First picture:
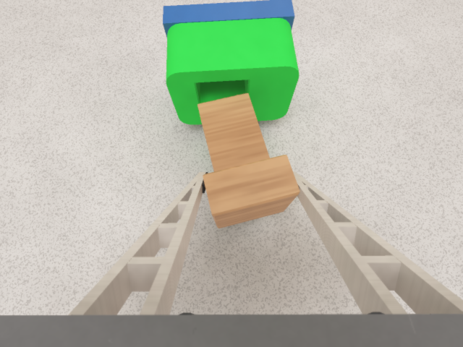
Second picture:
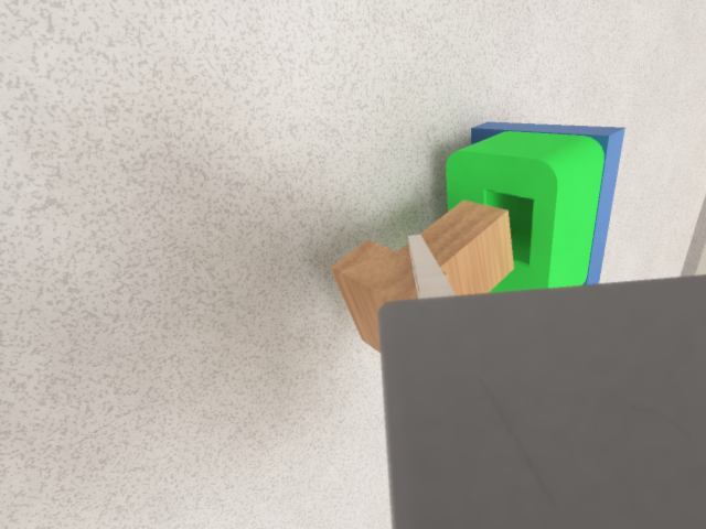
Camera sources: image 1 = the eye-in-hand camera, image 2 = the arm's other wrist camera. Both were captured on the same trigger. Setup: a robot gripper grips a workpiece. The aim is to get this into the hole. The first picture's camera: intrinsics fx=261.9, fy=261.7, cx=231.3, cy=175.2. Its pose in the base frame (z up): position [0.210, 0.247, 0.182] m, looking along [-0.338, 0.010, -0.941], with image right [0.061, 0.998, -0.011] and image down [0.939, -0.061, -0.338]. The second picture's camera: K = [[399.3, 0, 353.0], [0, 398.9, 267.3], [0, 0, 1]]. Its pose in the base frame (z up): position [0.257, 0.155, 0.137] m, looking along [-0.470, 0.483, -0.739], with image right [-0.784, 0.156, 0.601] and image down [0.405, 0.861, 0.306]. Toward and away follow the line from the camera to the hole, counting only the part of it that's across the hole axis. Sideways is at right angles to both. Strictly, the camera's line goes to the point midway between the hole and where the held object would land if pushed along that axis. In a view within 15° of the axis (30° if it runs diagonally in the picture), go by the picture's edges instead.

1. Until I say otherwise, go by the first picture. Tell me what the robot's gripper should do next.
Tilt the workpiece's rear end 11° left, pivoting on its leading end. Move the workpiece 3 mm towards the camera. Then push it straight in.

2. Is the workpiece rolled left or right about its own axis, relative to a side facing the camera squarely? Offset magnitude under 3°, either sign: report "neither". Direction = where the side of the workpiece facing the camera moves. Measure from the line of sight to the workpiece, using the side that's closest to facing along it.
Right
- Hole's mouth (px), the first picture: (222, 94)
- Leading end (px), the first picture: (223, 108)
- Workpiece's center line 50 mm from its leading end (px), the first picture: (242, 174)
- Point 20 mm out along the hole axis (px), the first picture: (224, 119)
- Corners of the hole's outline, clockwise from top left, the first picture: (195, 83), (248, 80), (246, 103), (200, 106)
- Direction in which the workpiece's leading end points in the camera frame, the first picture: [-0.25, -0.91, 0.32]
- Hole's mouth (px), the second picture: (506, 228)
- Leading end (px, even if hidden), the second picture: (490, 233)
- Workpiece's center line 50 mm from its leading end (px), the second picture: (420, 292)
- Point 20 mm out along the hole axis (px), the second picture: (481, 243)
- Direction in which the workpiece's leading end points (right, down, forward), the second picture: [0.74, -0.56, 0.36]
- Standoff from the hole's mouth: 9 mm
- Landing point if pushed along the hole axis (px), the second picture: (502, 226)
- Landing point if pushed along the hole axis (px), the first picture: (222, 96)
